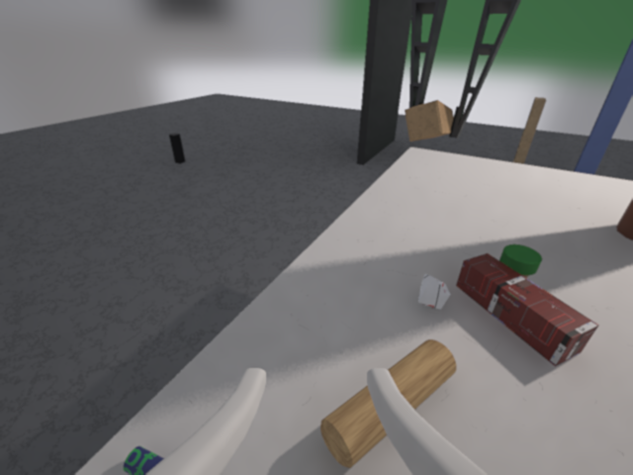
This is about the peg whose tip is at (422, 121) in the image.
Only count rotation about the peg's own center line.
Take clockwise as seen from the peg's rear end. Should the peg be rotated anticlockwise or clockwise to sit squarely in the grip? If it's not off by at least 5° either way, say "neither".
anticlockwise

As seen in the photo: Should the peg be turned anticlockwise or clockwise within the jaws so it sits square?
clockwise

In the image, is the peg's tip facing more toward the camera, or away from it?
toward

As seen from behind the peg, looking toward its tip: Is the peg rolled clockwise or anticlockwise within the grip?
clockwise
